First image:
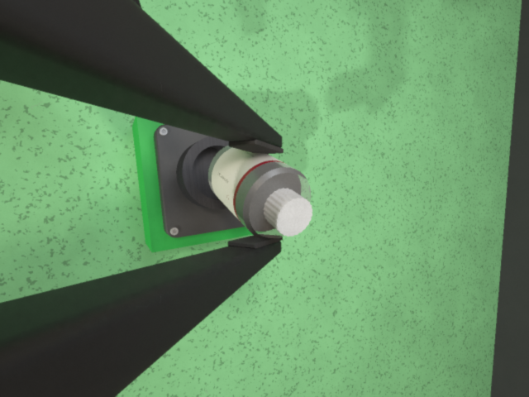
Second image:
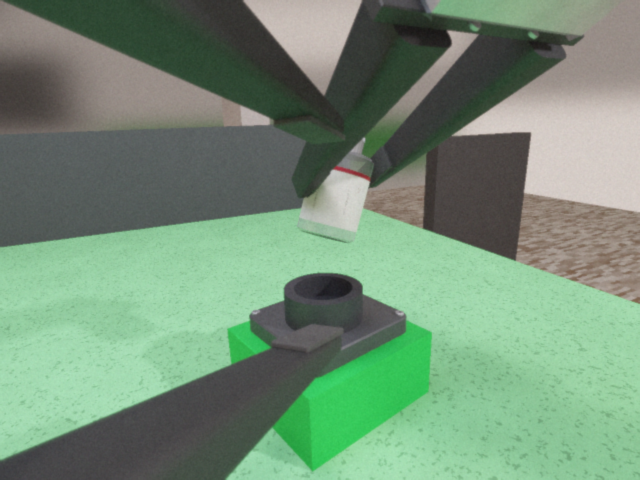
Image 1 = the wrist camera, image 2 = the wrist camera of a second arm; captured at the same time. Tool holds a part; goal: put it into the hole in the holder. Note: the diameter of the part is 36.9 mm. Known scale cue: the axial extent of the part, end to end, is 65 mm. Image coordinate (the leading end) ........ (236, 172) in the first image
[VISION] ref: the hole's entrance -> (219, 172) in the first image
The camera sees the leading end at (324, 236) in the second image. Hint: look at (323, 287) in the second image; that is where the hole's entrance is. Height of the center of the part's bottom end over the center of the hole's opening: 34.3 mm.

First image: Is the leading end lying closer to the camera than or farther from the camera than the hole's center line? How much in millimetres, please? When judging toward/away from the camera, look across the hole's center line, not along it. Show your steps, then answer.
The first image: leading end at (236, 172), hole at (219, 172)
The second image: leading end at (324, 236), hole at (323, 287)
Let g be the gap along the axis, d the offset away from the first image's camera, and s the offset downward in the first image
s ≈ 1.5 mm
In the first image it looks 10.1 mm out along the axis: 0.33 g + 0.95 d - 0.01 s = 10.1
In the second image it looks 31.4 mm out along the axis: 0.91 g + 0.29 d + 0.28 s = 31.4
Solving: g = 34.5 mm, d = -1.3 mm
=> 1.3 mm closer
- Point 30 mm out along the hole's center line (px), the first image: (235, 169)
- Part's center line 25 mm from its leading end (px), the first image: (254, 186)
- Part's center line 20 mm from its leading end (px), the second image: (332, 205)
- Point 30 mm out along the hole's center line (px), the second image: (321, 243)
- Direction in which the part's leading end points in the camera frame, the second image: [-0.25, 0.97, 0.06]
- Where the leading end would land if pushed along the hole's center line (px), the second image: (326, 287)
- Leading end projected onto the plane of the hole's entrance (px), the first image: (218, 175)
